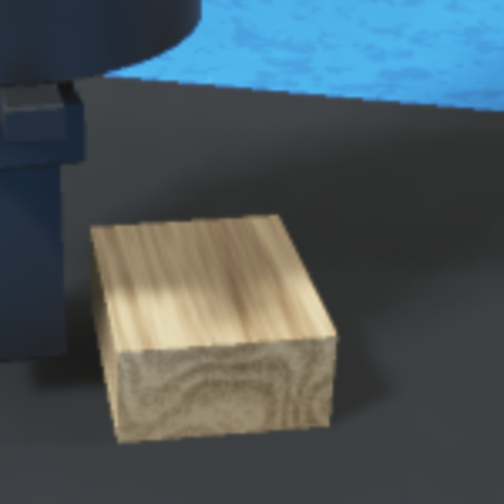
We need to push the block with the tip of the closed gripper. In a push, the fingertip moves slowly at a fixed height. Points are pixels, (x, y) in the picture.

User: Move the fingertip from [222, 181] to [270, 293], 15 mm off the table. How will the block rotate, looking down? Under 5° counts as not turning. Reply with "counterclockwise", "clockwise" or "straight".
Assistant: clockwise
